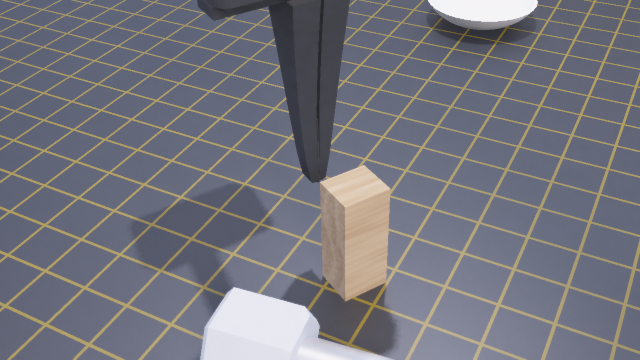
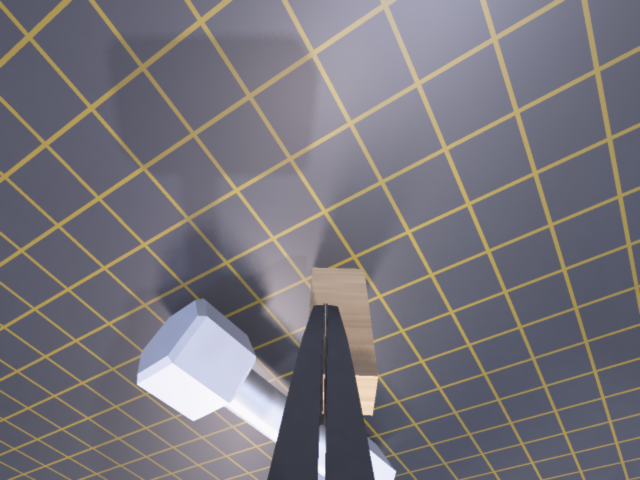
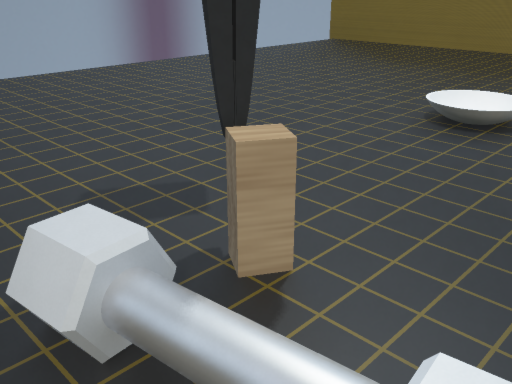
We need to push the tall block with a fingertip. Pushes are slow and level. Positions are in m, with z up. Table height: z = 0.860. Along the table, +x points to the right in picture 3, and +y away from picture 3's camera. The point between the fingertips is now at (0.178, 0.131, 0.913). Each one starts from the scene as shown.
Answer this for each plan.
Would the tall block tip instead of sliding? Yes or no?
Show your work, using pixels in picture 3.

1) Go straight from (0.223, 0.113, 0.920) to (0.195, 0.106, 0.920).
Center of mass: (259, 200)
Path: (329, 138) to (270, 142)
The push is 0.060 m up, and the edge of the base is 0.013 m past the center of mass.
Tipping takes table friction over about 0.2, and most tables have more.
Answer: Yes

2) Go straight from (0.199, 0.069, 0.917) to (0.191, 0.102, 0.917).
Center of mass: (259, 200)
Path: (282, 178) to (260, 151)
The push is 0.057 m up, and the edge of the base is 0.012 m past the center of mass.
Tipping takes table friction over about 0.2, and most tables have more.
Answer: Yes
